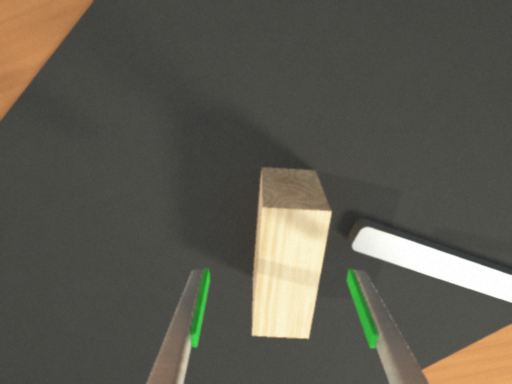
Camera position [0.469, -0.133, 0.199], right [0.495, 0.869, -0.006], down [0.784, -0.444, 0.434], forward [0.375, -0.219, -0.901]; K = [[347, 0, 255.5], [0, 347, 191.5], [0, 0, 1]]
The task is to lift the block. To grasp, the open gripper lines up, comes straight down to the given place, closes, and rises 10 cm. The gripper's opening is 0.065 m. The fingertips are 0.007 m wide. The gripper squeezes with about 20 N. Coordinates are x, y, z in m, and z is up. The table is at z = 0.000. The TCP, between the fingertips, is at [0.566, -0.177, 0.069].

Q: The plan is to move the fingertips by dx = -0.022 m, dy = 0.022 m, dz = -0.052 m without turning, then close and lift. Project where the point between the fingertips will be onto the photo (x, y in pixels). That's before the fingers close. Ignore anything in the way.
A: [288, 172]

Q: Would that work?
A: No

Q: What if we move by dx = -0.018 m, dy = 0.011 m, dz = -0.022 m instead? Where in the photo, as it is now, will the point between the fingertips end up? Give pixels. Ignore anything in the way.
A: [278, 213]

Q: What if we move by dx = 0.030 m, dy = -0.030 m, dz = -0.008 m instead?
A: [255, 324]

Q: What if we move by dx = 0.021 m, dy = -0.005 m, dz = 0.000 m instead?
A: [289, 308]

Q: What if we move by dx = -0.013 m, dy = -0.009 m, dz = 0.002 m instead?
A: [248, 265]
